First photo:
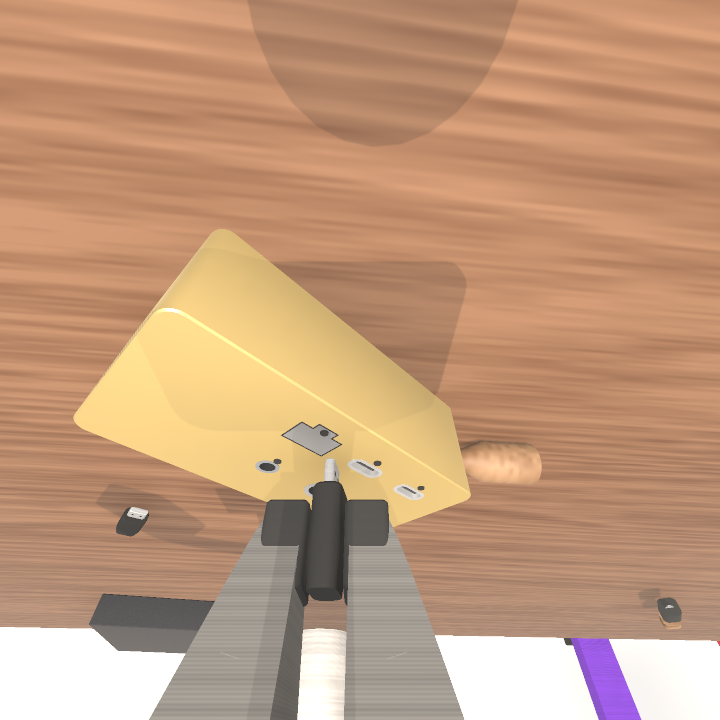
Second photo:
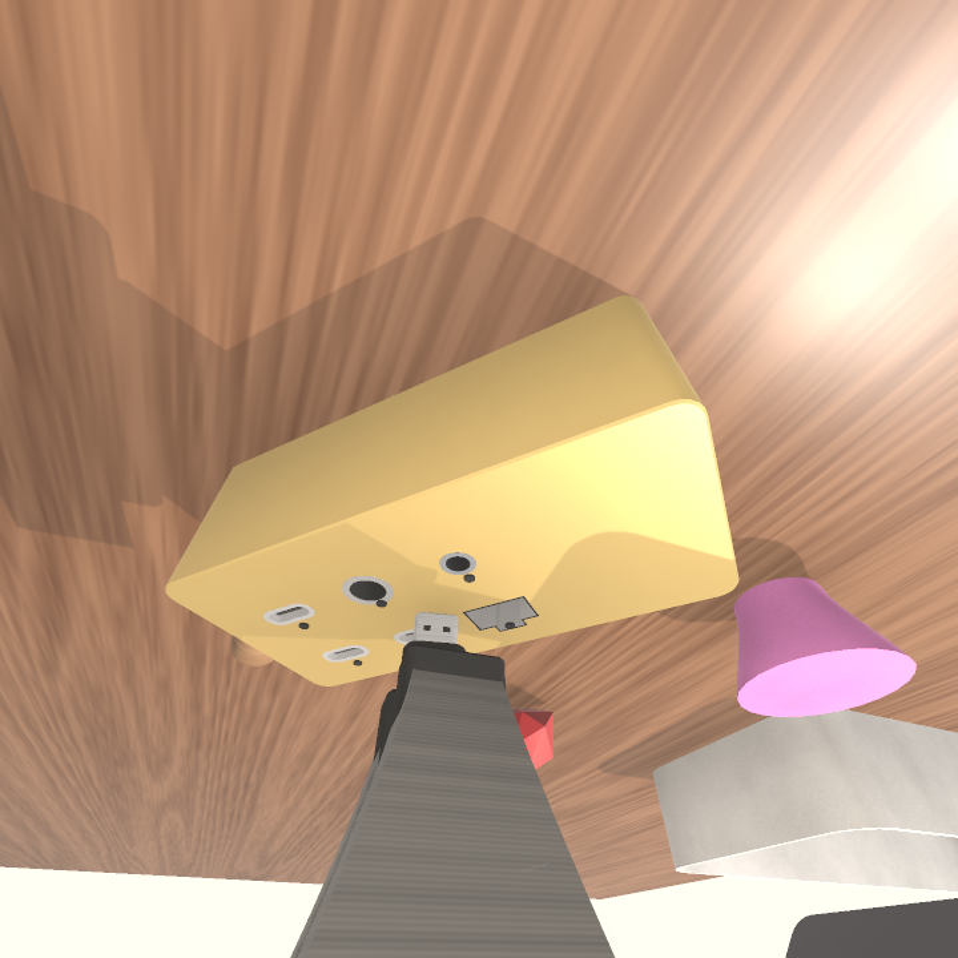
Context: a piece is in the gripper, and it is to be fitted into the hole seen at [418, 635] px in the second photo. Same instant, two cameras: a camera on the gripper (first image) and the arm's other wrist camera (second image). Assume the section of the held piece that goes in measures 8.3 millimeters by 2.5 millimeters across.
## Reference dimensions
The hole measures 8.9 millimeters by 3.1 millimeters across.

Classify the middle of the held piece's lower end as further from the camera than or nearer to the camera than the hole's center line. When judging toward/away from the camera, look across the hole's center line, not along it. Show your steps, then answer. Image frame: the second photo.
The second photo: tip at (437, 616), hole at (418, 635)
The first photo: tip at (332, 465), hole at (365, 468)
Let g be the gap along the axis, d the offset away from the second photo's camera, and s the offset to the right in the second photo
s ≈ 3.3 mm
In the second photo it looks -3.7 mm out along the axis: 0.88 g + 0.47 d - 0.01 s = -3.7
In the first photo it looks -8.5 mm across the axis (right is positive): 0.98 d - 0.17 s = -8.5
Solving: g = 0.2 mm, d = -8.1 mm
Answer: Nearer
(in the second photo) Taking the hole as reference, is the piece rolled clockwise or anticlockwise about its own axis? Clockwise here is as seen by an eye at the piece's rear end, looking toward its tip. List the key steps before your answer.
Across its tip, its midline runs from (416, 614) to (458, 618)
Matched to the hole, that would run from (419, 621) to (456, 611)
So it's rolled about 36° clockwise
Answer: Clockwise
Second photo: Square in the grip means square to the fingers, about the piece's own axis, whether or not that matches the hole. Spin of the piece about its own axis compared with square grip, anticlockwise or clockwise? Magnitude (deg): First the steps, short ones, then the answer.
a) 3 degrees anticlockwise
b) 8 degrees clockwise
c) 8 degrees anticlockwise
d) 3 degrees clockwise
Across its tip, its midline runs from (416, 614) to (458, 618)
Square in the fingers, that would run from (416, 612) to (457, 619)
So it's rolled about 8° anticlockwise
Answer: c
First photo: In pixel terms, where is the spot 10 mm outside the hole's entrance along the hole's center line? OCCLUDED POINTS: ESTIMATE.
(365, 506)
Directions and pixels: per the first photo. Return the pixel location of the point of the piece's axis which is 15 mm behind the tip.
(328, 525)
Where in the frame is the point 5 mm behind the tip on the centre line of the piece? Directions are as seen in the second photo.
(435, 640)
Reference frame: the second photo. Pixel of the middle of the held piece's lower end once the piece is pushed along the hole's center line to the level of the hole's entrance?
(437, 615)
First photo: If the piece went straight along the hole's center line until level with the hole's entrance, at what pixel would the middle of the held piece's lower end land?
(332, 465)
